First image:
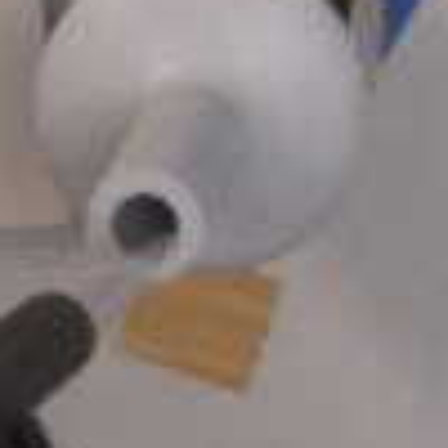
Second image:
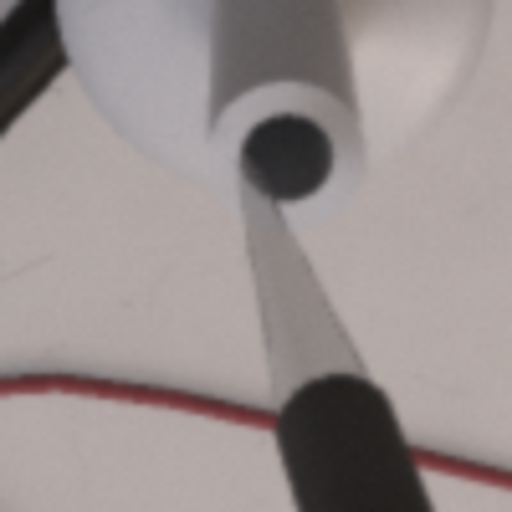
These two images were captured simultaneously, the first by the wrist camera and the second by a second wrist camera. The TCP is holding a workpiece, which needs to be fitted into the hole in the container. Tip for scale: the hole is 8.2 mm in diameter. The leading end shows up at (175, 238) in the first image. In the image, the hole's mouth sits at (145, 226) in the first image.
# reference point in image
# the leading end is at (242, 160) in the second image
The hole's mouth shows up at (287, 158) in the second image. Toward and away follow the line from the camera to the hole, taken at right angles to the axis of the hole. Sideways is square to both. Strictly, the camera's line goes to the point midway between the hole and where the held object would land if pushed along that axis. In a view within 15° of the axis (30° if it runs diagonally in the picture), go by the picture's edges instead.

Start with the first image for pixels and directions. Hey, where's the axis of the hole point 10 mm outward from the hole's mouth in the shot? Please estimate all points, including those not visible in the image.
(131, 253)

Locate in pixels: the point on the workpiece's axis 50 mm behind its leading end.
(29, 354)

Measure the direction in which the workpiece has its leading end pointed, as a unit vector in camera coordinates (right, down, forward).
[0.23, -0.08, 0.97]

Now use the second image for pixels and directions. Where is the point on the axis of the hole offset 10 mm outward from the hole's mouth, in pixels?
(289, 200)

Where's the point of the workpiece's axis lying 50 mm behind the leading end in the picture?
(354, 481)

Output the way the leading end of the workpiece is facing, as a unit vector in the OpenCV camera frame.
[-0.21, -0.35, 0.91]

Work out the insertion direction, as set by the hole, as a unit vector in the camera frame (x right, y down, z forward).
[-0.07, -0.27, 0.96]

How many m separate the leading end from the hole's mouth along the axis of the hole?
0.0019 m

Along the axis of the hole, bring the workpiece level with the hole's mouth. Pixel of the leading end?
(242, 152)

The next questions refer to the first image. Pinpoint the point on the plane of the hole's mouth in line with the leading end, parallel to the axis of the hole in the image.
(177, 233)

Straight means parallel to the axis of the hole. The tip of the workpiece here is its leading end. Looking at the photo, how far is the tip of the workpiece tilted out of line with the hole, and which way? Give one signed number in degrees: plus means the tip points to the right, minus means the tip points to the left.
9°

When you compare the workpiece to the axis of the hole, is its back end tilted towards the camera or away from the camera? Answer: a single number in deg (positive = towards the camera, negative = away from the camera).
2
